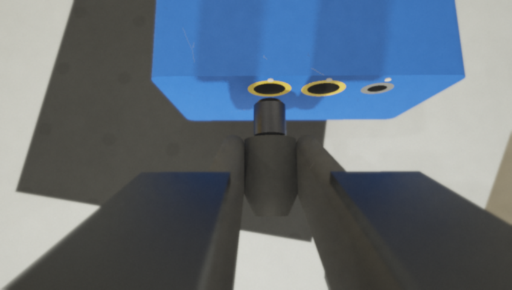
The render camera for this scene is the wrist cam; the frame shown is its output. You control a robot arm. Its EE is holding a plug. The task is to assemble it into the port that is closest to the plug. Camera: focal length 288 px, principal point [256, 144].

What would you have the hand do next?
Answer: It's lined up and straight, so push it straight in.
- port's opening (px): [269, 89]
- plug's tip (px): [269, 101]
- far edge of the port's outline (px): [269, 94]
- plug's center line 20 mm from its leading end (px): [270, 157]
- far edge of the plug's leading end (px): [269, 104]
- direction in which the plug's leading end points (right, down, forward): [-0.01, -0.99, 0.17]
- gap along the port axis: 4.5 mm
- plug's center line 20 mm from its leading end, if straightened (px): [270, 157]
